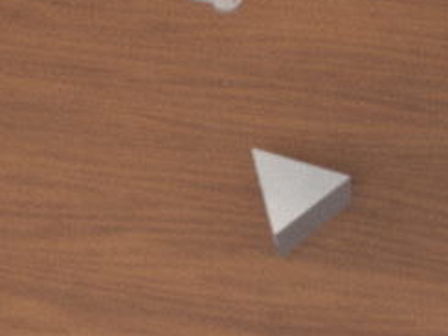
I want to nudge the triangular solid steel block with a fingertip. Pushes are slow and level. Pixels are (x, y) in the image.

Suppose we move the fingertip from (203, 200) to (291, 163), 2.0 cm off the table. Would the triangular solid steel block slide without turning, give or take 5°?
No.

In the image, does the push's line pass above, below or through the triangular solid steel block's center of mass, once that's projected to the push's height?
Above it

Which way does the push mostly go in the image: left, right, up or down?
right
